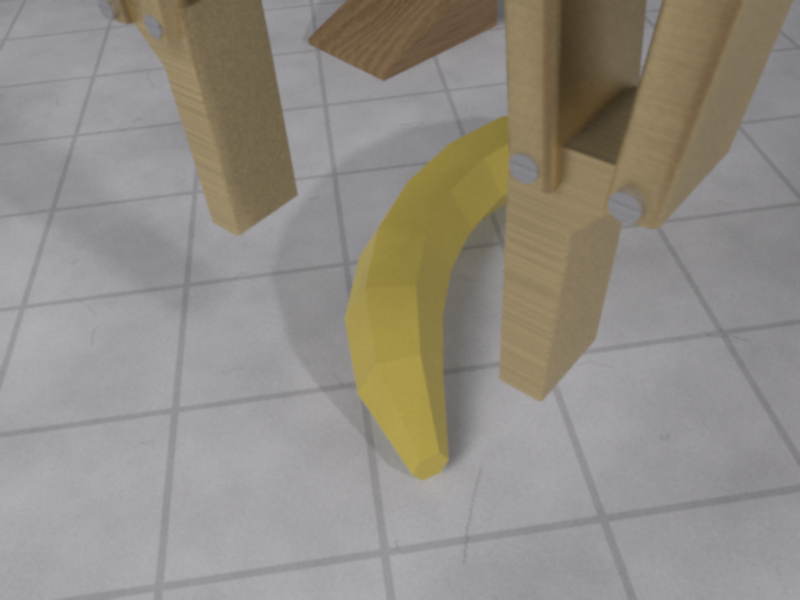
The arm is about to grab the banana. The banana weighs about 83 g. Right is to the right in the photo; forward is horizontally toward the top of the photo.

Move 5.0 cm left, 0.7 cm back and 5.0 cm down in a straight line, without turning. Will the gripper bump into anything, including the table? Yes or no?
No
